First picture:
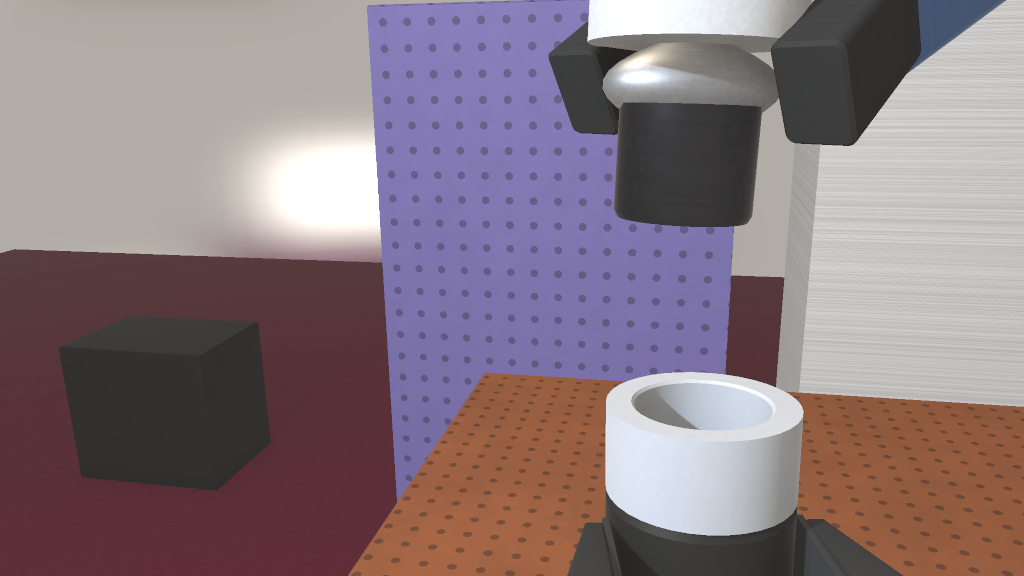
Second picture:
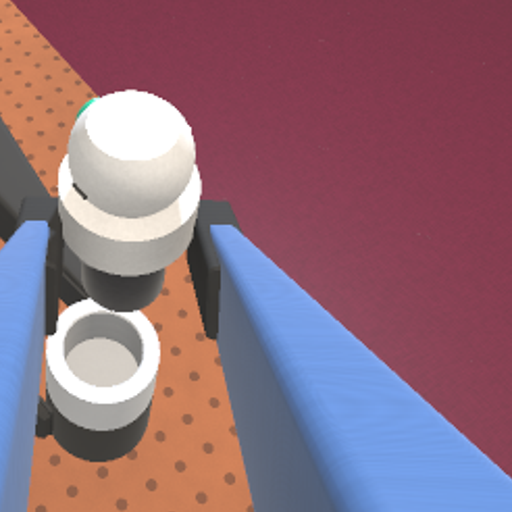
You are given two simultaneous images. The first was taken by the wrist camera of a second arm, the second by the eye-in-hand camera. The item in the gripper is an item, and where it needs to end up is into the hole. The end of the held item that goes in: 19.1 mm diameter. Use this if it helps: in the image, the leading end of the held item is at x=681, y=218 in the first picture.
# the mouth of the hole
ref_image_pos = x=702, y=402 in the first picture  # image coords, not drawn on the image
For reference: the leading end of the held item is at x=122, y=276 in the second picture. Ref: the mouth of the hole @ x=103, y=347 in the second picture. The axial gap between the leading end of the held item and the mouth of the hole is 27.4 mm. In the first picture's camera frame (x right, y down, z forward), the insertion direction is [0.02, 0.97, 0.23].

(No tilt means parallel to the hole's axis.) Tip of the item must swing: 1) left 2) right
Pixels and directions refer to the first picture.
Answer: 2
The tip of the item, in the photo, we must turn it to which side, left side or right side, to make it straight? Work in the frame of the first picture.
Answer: right
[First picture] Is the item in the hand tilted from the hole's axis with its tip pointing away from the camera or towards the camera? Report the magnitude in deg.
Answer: 1 deg towards
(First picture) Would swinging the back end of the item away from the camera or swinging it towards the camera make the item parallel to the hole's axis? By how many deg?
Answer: 1 deg towards
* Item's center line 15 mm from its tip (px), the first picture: x=689, y=109
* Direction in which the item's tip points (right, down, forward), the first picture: [-0.03, 0.98, 0.21]
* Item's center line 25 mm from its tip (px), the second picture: x=127, y=211
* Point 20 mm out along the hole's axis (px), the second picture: x=107, y=302
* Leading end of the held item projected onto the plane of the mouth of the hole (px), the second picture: x=115, y=340
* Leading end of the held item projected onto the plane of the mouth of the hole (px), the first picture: x=676, y=401
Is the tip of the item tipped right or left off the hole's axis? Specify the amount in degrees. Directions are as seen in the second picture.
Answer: 1 deg right
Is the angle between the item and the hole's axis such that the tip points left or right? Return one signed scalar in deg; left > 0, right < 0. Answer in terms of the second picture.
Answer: -1
